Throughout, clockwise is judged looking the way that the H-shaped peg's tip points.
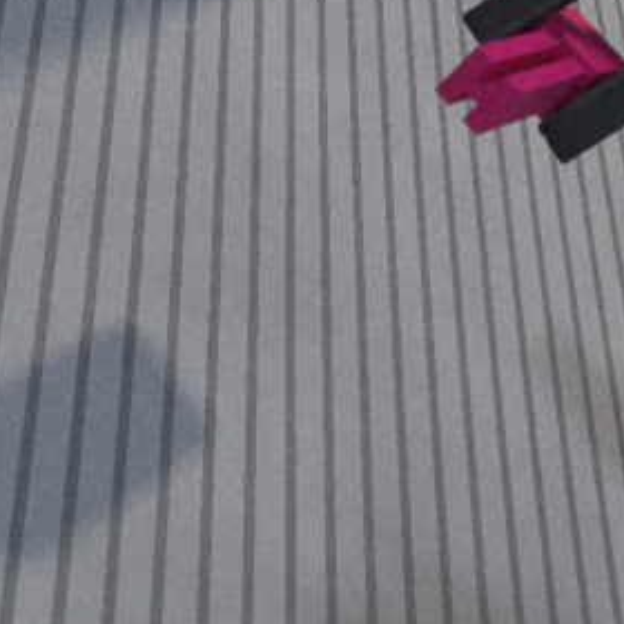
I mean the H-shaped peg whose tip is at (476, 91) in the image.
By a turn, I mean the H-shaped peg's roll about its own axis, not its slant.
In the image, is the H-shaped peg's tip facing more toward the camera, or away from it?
toward

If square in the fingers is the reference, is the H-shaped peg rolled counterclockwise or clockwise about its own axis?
clockwise
